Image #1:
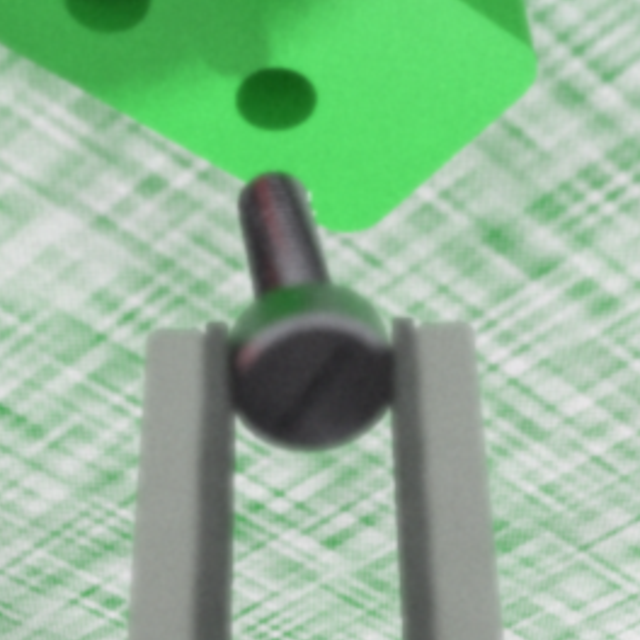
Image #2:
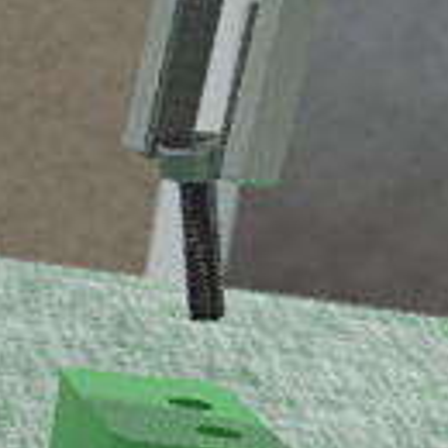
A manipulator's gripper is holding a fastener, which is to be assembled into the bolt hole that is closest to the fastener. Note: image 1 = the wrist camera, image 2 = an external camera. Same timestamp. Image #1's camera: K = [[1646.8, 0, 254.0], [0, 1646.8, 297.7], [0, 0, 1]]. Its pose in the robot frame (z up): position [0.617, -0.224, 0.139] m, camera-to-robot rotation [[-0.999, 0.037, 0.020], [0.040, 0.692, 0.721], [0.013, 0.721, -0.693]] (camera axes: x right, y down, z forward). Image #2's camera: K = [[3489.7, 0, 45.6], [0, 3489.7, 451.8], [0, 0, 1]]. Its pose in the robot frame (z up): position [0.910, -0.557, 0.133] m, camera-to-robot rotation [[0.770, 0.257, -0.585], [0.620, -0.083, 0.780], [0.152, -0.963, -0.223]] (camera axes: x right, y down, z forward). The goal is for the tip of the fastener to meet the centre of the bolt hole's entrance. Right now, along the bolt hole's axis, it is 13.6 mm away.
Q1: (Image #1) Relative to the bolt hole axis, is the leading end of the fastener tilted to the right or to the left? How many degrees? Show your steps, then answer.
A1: Leading end at [273, 201]
20 mm back along its center line: [302, 330]
If it were straight, that would be at [278, 386]
The difference has a component of 25.2 px to the right
At about 13.8 px/mm, that's 25.2 / 13.8 = 1.8 mm
Its back end leans asin(1.8 / 20) = 5° that way, so its leading end points to the left
Answer: Left, 5°
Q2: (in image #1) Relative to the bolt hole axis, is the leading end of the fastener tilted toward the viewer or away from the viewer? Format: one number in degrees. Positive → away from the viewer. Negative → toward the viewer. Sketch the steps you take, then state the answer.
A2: If it were straight, the fastener would be seen about 43° from end-on
It's seen about 28° from end-on
Its back end leans 43 - 28 = 15° toward the viewer, so its leading end points away from the viewer
Answer: 15
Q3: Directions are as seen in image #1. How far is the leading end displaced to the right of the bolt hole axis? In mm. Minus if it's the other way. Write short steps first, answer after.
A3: Leading end at [273, 201], bolt hole at [276, 99]
Gap along the axis ≈ 13.6 mm
Pushed straight in, it lands at [269, 95]
Its miss has a component of 6.1 px to the left
Scale that way ≈ 11.41 px/mm
Offset = 6.1 / 11.41 = 0.5 mm
Answer: -0.5
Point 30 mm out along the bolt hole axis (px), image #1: [284, 354]
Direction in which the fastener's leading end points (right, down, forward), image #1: [-0.09, -0.51, 0.85]
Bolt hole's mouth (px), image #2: [191, 403]
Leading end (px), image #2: [206, 317]
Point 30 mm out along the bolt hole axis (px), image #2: [223, 208]
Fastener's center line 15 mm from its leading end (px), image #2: [199, 221]
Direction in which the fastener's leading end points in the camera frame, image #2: [0.08, 0.93, 0.36]
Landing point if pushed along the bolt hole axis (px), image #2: [191, 404]
